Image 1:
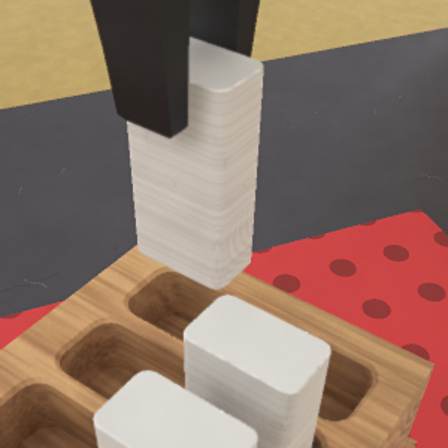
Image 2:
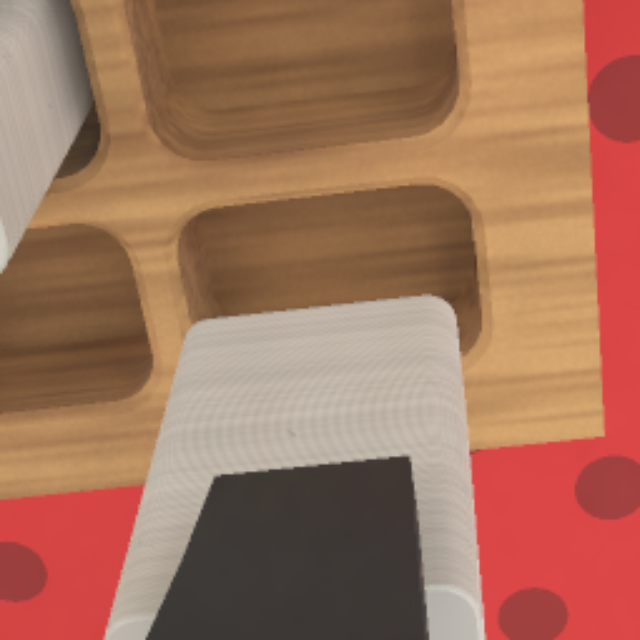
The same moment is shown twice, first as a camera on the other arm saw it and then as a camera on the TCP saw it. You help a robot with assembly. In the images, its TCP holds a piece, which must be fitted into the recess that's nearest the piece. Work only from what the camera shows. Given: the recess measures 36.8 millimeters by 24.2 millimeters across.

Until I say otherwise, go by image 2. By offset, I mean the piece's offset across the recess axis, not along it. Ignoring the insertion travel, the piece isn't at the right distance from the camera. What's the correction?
Bring it closer to the camera.
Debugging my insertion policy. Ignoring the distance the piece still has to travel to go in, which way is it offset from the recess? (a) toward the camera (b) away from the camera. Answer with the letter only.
b
